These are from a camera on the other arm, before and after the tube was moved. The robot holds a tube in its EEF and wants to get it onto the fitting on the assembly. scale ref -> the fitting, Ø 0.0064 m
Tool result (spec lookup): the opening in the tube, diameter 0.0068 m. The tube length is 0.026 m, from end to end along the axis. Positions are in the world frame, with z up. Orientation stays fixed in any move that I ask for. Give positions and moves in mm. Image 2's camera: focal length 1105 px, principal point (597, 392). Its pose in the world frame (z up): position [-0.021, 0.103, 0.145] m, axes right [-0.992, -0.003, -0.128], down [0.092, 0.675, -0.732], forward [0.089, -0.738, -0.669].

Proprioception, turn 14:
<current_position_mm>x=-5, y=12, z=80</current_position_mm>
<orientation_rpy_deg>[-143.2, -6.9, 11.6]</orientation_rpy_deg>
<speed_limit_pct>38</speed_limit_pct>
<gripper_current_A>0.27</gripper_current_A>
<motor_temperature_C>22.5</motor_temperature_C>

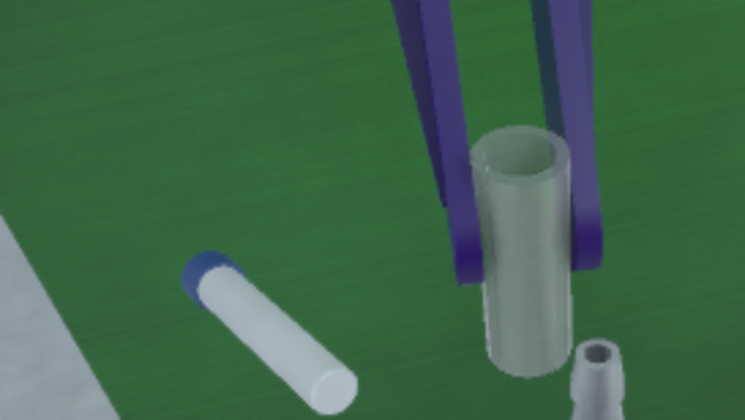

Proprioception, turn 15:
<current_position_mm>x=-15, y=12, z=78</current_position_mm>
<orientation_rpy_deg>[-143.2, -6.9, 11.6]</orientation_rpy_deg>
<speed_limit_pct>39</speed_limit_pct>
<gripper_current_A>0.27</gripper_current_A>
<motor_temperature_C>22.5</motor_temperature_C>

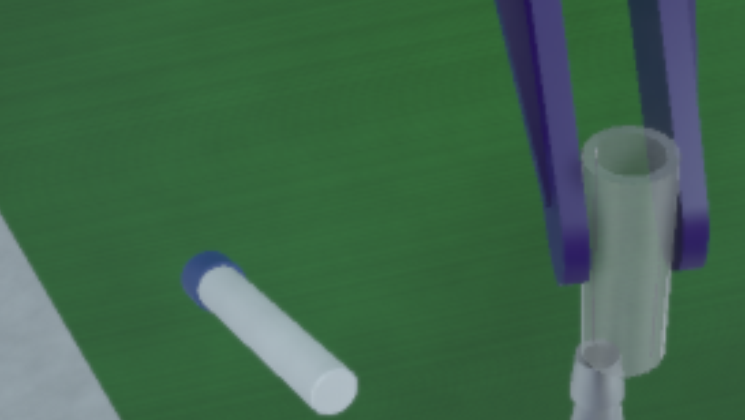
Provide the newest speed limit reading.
39%

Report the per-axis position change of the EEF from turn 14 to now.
x=-10, y=0, z=-2

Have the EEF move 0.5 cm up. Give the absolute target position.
x=-15, y=12, z=83

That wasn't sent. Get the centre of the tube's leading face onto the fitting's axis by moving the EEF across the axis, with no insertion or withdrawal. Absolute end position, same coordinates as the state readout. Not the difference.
x=-12, y=12, z=78
